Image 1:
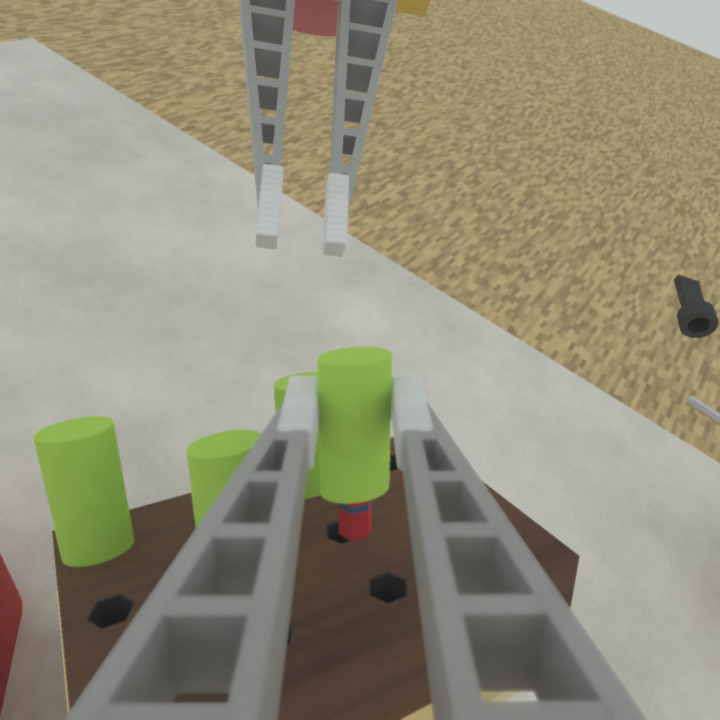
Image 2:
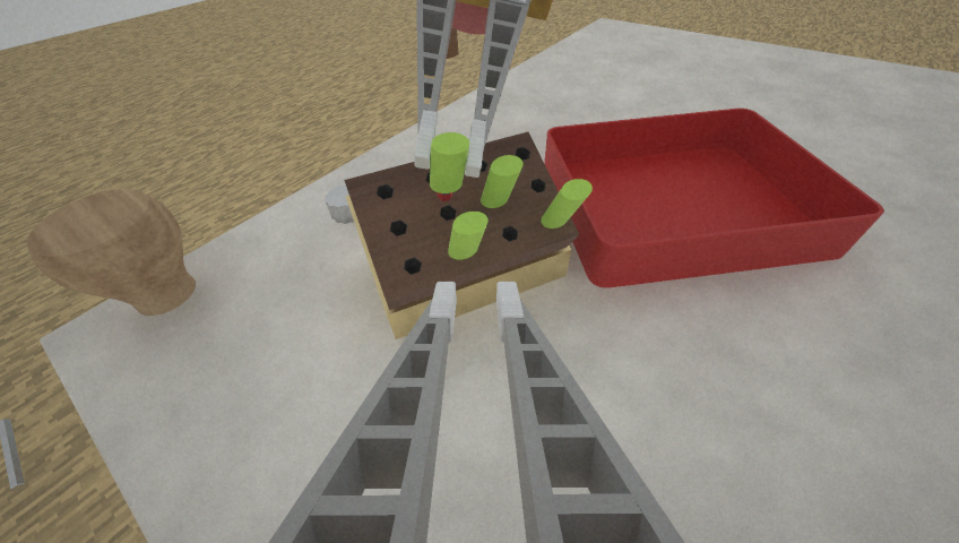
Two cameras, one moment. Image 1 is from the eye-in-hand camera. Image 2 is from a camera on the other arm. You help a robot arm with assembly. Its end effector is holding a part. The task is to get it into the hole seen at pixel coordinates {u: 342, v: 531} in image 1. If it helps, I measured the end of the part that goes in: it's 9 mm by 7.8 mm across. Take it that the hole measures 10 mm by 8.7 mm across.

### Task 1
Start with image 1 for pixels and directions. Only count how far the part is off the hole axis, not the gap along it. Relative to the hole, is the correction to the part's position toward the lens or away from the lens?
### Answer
Away from the lens
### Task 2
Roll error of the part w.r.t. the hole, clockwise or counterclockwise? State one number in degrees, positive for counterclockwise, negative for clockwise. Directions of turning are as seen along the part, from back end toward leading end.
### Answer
-11
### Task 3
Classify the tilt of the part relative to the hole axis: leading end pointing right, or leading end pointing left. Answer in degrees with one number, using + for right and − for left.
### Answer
0
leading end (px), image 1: [355, 531]
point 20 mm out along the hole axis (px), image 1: [342, 469]
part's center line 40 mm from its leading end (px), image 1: [355, 394]
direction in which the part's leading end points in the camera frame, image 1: [0.00, 0.93, 0.38]
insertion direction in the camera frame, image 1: [0.00, 0.93, 0.38]
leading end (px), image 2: [444, 195]
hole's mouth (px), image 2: [448, 212]
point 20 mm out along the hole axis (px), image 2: [450, 196]
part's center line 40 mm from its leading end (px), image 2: [449, 155]
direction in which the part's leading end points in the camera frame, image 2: [-0.14, 0.30, 0.94]
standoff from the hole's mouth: 6 mm
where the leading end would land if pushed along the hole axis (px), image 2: [444, 200]
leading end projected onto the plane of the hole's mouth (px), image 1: [355, 549]
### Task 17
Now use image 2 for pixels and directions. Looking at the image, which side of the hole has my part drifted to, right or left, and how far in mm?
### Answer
Left, 3 mm
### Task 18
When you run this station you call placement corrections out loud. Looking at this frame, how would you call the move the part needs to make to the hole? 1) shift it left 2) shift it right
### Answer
2
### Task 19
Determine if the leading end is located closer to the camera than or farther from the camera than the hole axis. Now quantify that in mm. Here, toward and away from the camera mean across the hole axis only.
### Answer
farther, 8 mm
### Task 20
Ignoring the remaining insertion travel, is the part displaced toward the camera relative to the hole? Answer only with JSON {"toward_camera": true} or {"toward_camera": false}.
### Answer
{"toward_camera": false}
